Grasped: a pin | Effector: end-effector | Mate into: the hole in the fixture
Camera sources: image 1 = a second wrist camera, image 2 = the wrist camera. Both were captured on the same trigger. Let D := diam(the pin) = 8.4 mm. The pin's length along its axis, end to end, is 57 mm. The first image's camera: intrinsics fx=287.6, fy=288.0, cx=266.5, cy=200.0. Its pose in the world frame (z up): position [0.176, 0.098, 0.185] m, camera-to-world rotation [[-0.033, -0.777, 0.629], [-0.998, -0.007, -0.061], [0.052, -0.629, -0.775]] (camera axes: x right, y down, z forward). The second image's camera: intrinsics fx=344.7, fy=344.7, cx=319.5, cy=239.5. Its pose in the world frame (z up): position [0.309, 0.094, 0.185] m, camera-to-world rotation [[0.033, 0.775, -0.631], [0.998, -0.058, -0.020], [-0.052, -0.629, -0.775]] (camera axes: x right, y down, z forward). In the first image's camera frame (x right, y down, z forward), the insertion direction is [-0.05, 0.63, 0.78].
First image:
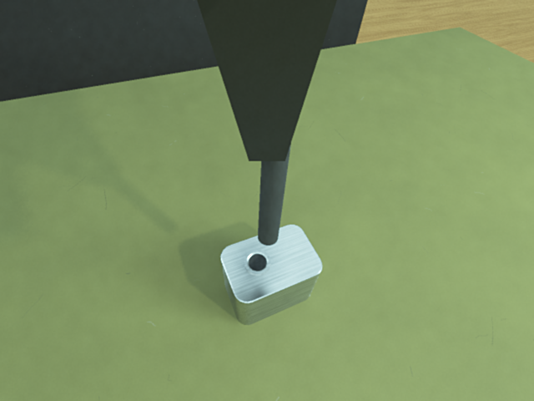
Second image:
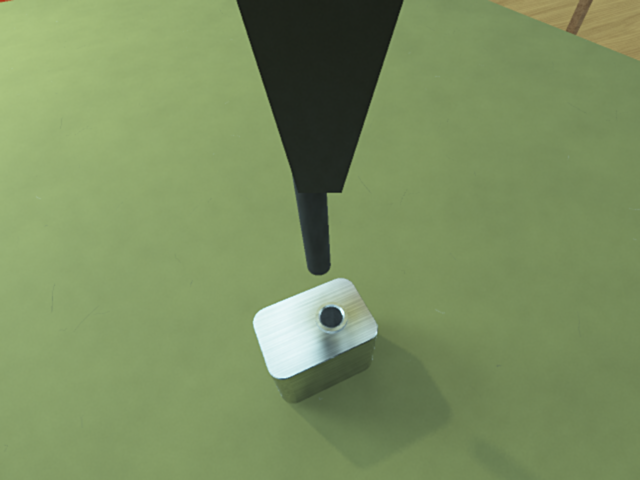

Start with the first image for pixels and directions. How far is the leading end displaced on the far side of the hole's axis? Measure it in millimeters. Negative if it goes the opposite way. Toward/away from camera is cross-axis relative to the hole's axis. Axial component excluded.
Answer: -4.3
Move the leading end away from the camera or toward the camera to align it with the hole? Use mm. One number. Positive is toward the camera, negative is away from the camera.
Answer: -4.3
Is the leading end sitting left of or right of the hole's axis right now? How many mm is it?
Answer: 3.8 mm right
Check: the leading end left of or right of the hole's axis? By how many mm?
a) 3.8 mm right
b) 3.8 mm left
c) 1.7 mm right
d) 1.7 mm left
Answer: a
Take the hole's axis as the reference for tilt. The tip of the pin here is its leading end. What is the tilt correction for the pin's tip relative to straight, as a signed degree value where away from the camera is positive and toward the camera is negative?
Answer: +4°
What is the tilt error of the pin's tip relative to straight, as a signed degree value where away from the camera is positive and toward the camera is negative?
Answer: -4°
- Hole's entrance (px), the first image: [257, 261]
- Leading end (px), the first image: [267, 237]
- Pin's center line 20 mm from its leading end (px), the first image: [271, 203]
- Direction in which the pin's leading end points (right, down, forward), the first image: [-0.05, 0.69, 0.73]
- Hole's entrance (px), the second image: [331, 316]
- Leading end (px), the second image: [318, 265]
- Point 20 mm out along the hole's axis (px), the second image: [329, 291]
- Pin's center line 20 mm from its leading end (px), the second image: [315, 231]
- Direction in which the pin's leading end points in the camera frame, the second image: [0.05, 0.57, 0.82]
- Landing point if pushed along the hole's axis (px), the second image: [322, 306]
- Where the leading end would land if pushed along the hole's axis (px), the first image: [264, 270]
